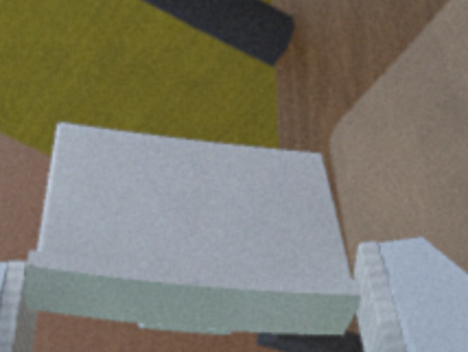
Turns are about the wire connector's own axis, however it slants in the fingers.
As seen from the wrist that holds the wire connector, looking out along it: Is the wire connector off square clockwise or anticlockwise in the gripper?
clockwise
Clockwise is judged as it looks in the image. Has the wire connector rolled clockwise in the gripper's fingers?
yes
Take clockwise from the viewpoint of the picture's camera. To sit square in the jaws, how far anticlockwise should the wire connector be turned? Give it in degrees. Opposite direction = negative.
13
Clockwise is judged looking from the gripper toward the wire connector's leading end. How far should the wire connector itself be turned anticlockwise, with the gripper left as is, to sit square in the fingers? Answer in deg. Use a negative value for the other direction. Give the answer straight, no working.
13
